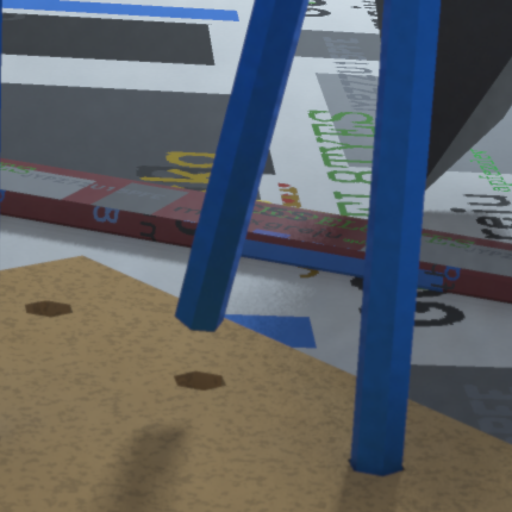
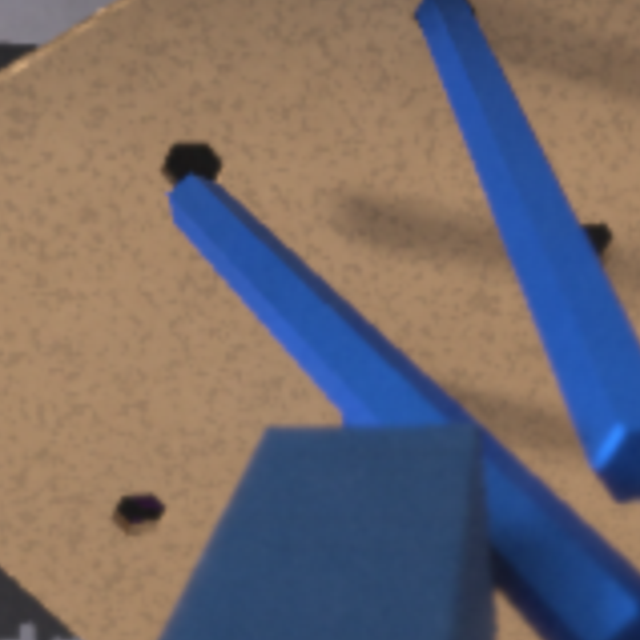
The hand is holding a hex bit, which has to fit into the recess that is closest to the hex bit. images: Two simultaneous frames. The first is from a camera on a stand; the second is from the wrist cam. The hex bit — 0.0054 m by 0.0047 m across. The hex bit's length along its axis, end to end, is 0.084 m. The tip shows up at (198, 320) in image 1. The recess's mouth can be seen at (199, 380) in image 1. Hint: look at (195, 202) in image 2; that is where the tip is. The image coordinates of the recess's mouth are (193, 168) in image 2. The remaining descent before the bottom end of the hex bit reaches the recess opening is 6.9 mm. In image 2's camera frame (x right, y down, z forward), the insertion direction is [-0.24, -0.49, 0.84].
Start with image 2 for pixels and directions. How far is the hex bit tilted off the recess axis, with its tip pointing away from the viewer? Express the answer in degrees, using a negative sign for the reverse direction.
10

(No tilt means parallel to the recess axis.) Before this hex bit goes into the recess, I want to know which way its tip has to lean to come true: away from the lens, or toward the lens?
Toward the lens

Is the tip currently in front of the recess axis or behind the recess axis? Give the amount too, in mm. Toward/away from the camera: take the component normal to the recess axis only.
0.5 mm behind

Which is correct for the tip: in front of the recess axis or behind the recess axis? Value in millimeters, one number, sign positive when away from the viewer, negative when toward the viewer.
0.5
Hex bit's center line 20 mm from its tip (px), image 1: (240, 158)
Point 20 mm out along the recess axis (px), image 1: (208, 201)
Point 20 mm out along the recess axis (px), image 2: (187, 257)
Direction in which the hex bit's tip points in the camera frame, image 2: [-0.48, -0.33, 0.81]
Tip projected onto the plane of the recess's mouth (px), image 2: (197, 173)
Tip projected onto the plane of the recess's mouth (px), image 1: (195, 381)

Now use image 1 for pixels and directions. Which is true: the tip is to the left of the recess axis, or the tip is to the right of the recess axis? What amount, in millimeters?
0.5 mm left

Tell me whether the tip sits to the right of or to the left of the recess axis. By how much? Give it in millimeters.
0.5 mm left
